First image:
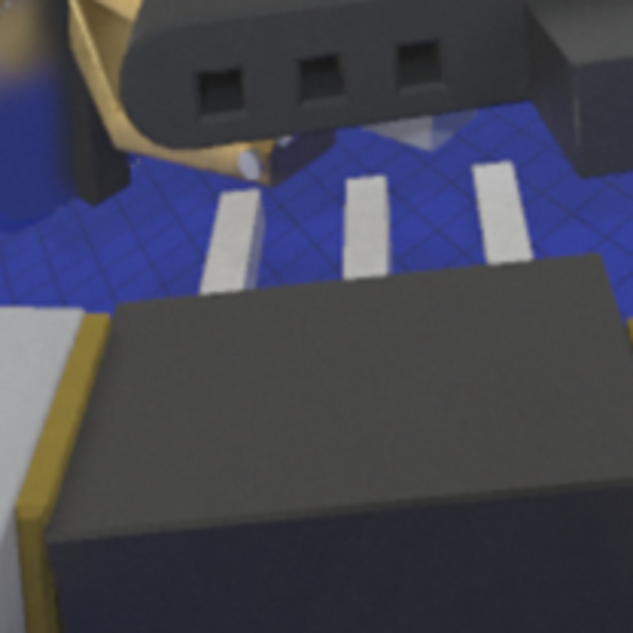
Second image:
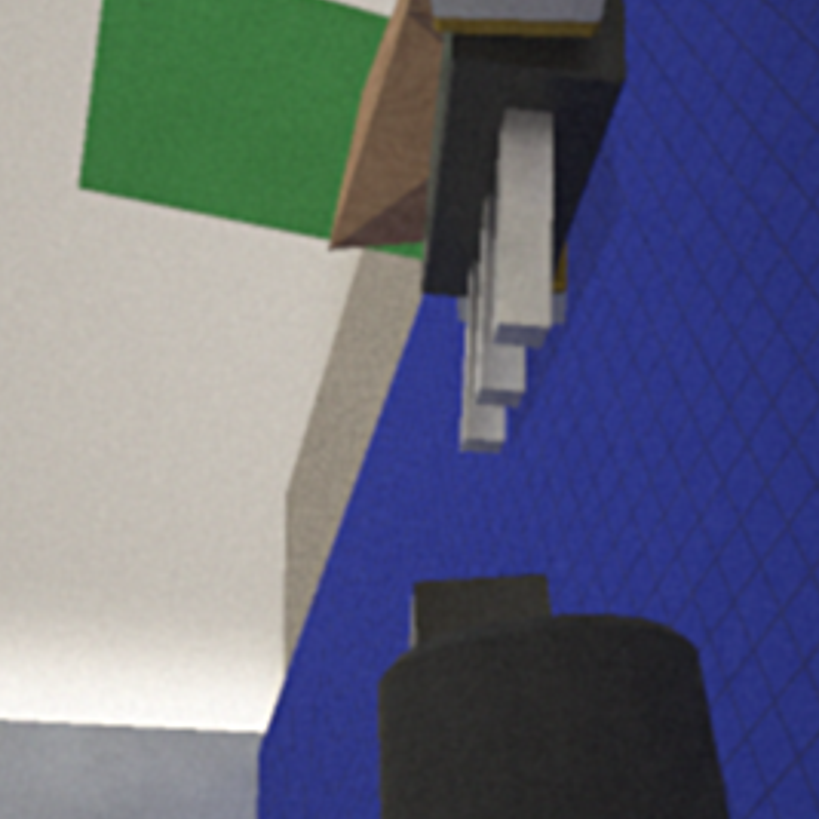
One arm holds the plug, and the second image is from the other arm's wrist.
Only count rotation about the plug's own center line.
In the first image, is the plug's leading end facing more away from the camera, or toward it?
away
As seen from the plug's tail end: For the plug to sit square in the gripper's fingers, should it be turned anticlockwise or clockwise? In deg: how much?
clockwise, 7°
